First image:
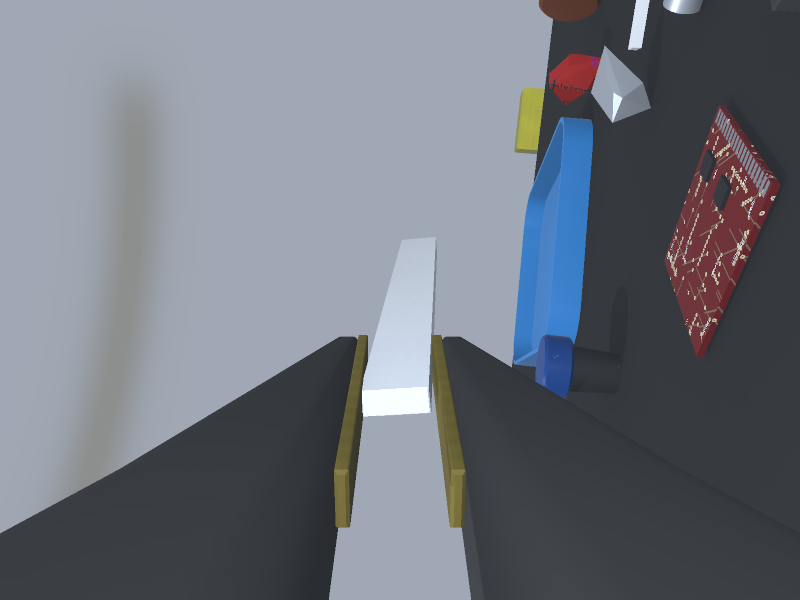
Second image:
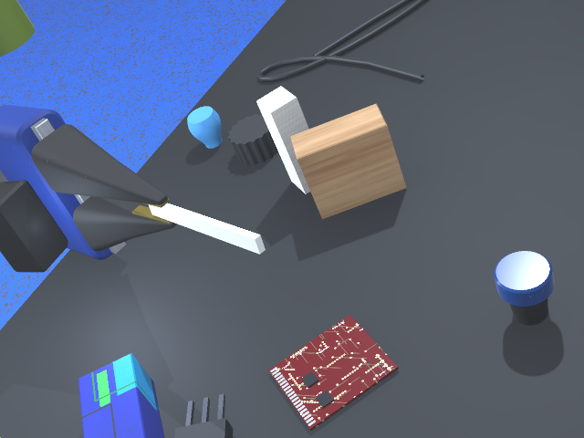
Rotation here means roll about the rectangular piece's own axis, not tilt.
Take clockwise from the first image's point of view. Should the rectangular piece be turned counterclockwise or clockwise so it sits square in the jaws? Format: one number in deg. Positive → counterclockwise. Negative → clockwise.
-6
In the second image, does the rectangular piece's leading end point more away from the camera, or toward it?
toward
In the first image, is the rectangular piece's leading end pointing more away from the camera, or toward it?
away
